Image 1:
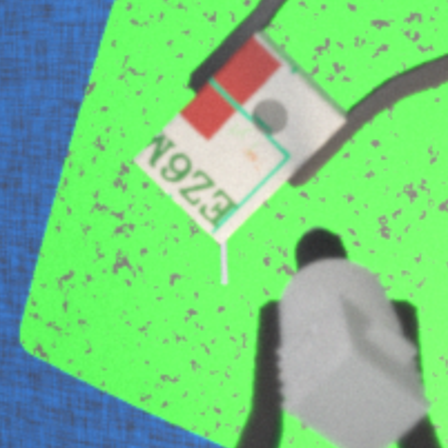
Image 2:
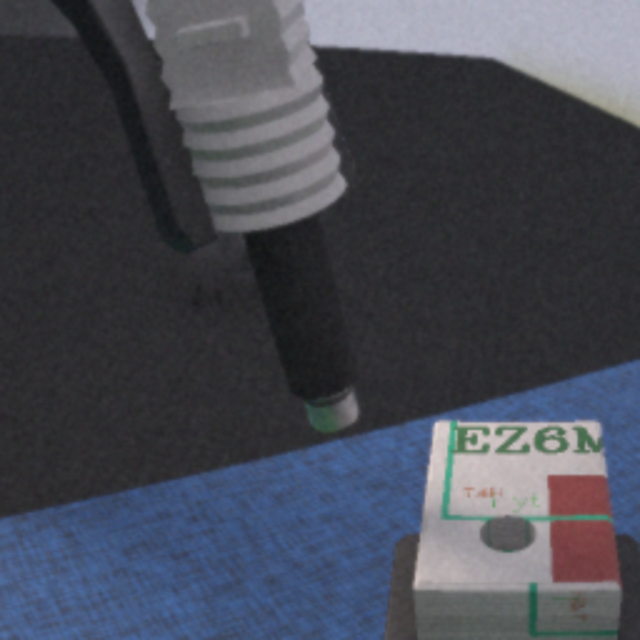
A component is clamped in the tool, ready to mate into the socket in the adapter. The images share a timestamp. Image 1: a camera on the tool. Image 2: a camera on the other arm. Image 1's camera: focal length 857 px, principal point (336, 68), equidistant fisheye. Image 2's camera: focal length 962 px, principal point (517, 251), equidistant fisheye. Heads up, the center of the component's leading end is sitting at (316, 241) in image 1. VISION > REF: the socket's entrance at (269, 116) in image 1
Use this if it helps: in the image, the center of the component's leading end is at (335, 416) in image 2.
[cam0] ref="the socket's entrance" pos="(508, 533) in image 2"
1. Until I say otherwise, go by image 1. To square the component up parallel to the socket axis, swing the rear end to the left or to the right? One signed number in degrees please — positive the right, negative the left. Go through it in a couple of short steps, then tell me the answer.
Tip at (316, 241)
50 mm back along its center line: (358, 406)
If it were straight, that would be at (297, 373)
The difference has a component of 60.8 px to the right
At about 9.79 px/mm, that's 60.8 / 9.79 = 6.2 mm
Its rear end leans asin(6.2 / 50) = 7° that way, so its tip points to the left
=> -7
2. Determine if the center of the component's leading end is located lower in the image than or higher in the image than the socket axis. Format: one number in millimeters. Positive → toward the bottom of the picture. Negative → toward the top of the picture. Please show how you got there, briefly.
Tip at (316, 241), socket at (269, 116)
Gap along the axis ≈ 9.8 mm
Pushed straight in, it lands at (319, 225)
Its miss has a component of 108.4 px toward the bottom of the picture
Scale that way ≈ 5.85 px/mm
Offset = 108.4 / 5.85 = 18.5 mm
=> 18.5
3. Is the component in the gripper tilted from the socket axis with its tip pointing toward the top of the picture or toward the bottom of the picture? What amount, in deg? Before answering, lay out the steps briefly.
Tip at (316, 241)
50 mm back along its center line: (358, 406)
If it were straight, that would be at (297, 373)
The difference has a component of 34.5 px toward the bottom of the picture
At about 8.56 px/mm, that's 34.5 / 8.56 = 4.0 mm
Its rear end leans asin(4.0 / 50) = 5° that way, so its tip points toward the top of the picture
=> Up, 5°
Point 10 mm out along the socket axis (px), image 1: (263, 125)
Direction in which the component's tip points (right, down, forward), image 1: [-0.11, -0.15, 0.98]
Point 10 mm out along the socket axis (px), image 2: (507, 458)
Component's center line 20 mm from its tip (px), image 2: (288, 252)
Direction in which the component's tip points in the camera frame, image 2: [0.15, 0.89, 0.42]
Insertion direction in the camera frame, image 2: [0.00, 0.92, 0.40]
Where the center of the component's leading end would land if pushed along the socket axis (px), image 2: (343, 488)
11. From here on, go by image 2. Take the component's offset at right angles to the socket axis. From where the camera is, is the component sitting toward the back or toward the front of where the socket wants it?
back
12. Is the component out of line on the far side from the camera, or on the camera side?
On the far side from the camera, 9.8 mm.
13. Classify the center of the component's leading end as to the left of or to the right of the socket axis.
Left
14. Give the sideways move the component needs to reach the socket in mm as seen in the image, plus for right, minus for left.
+17.7 mm
